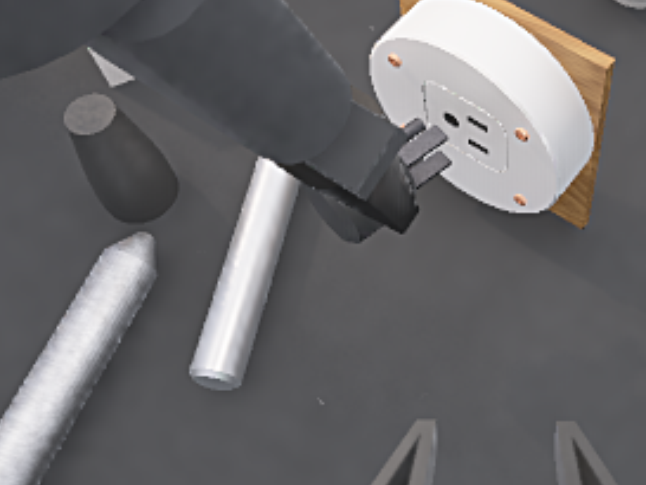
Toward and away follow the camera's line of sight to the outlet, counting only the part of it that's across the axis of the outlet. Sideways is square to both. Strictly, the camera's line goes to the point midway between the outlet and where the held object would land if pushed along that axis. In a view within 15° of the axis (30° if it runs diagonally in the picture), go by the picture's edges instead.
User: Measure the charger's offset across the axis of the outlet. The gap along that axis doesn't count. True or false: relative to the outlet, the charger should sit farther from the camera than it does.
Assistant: True
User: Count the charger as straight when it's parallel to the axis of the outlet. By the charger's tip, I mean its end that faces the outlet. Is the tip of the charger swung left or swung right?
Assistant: It's swung right.
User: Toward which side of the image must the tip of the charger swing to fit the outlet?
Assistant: Left
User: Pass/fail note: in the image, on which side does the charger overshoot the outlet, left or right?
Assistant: Left
